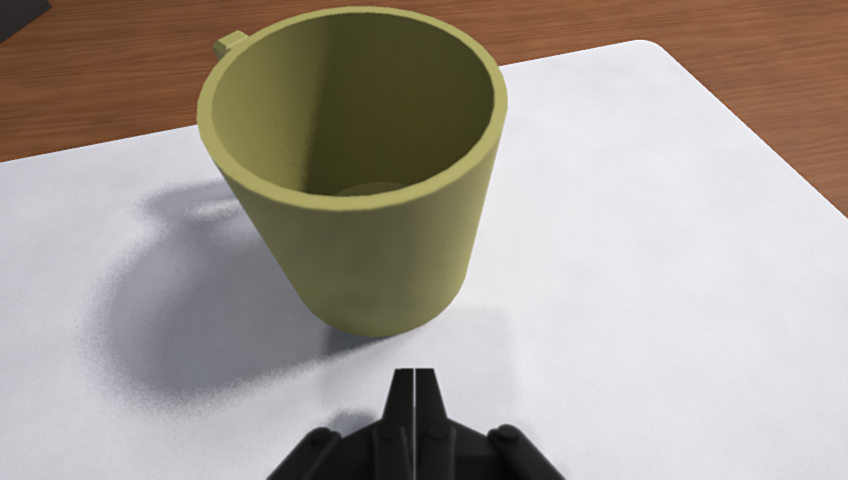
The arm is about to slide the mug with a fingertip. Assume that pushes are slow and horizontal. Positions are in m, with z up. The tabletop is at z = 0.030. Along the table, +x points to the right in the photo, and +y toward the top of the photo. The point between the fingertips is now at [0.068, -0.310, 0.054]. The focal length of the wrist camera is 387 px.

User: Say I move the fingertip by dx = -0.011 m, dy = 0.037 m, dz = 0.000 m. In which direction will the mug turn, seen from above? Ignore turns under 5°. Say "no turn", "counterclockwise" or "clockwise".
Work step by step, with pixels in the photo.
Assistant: The push goes from [414, 386] to [384, 278].
In the photo, it goes mostly up.
The center of mass is at [362, 192]. Projected to the push's height, it's at [365, 211].
The push's line passes through the center of mass.
Pushing up, through the center of mass, slides it with almost no turn.
Answer: no turn

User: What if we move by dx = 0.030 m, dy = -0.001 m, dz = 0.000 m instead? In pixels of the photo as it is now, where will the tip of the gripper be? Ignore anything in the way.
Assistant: [508, 389]
